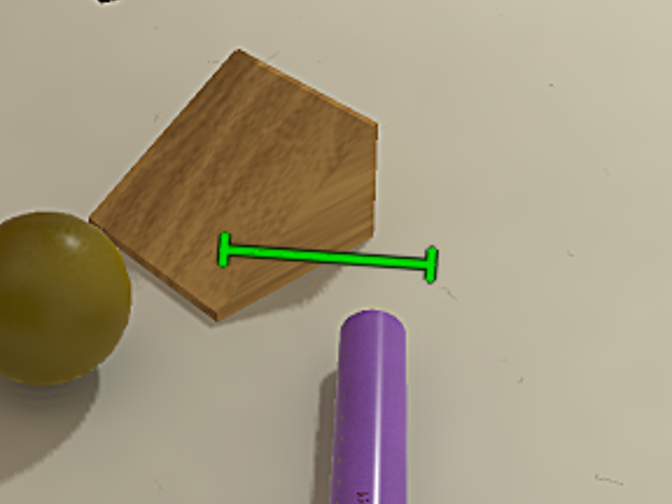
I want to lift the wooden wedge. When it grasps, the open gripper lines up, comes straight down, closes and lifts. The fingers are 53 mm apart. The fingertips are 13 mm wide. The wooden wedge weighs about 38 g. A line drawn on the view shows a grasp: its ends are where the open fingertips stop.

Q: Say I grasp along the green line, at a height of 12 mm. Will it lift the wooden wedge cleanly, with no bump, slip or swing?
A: No
